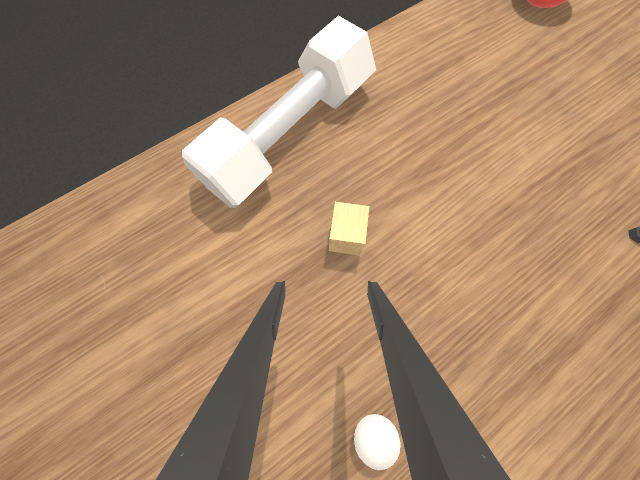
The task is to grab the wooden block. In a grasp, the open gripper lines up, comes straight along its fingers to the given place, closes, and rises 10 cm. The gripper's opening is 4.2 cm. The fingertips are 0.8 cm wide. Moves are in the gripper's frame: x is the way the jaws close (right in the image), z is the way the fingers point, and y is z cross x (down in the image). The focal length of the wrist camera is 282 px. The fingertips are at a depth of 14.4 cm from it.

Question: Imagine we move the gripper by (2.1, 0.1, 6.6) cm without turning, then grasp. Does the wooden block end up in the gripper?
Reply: No

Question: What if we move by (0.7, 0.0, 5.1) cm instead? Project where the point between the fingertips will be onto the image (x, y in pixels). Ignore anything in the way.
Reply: (335, 248)

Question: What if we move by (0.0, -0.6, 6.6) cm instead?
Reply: (325, 231)

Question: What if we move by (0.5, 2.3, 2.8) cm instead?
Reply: (333, 295)

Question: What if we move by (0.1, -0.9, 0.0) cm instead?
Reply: (328, 271)
